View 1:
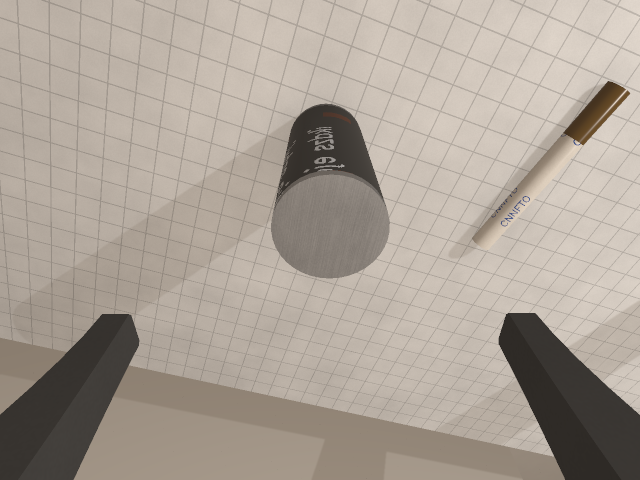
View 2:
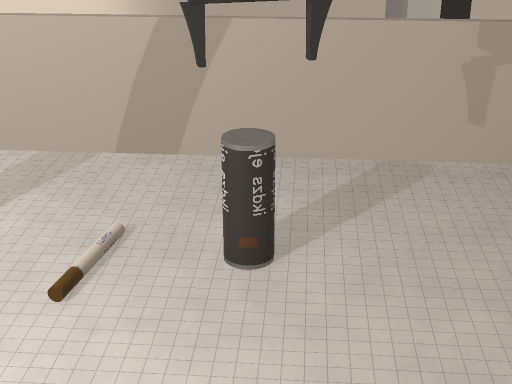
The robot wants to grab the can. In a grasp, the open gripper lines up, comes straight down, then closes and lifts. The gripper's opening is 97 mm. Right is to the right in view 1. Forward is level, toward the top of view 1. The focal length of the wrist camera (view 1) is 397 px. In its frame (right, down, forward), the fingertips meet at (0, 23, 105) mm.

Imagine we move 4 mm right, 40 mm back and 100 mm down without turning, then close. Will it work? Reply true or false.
false
